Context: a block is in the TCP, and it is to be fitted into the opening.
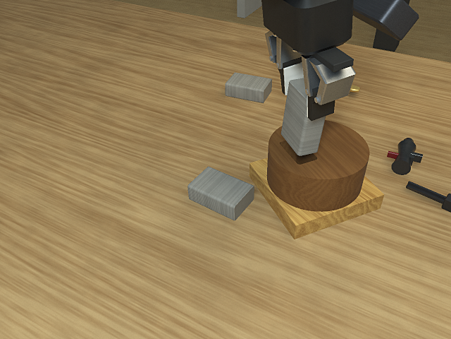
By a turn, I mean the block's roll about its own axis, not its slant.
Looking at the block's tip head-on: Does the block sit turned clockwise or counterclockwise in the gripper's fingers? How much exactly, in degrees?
0°
